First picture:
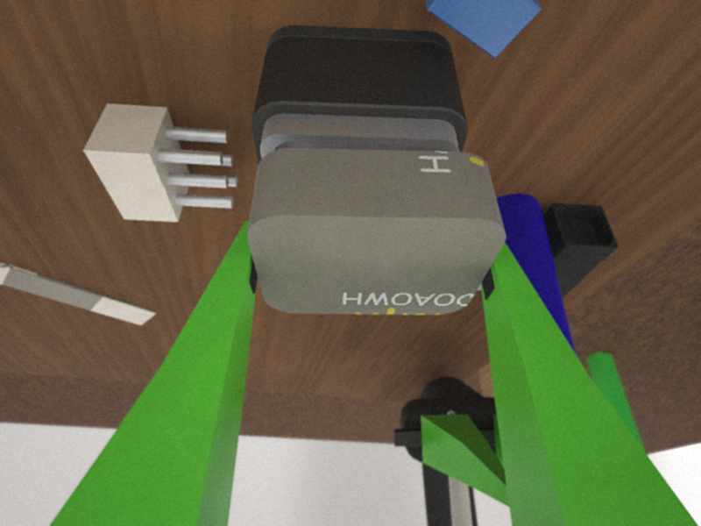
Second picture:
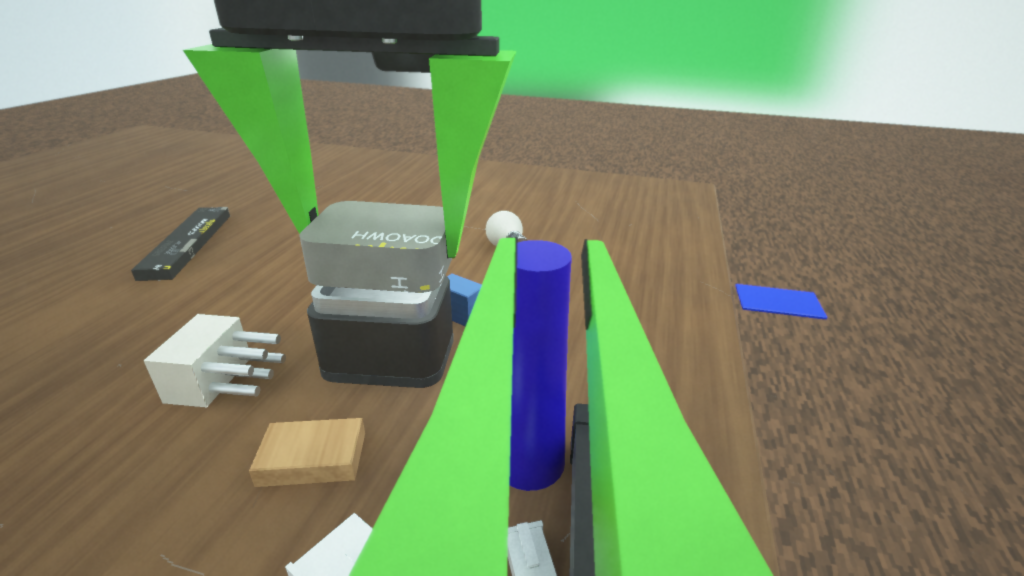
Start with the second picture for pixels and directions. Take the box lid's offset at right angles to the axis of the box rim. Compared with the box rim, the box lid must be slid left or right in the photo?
Left

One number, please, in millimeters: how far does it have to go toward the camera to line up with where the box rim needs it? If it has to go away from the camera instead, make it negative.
-1.2 mm

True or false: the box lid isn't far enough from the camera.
True

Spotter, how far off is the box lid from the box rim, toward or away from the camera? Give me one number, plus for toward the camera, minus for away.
+1.2 mm
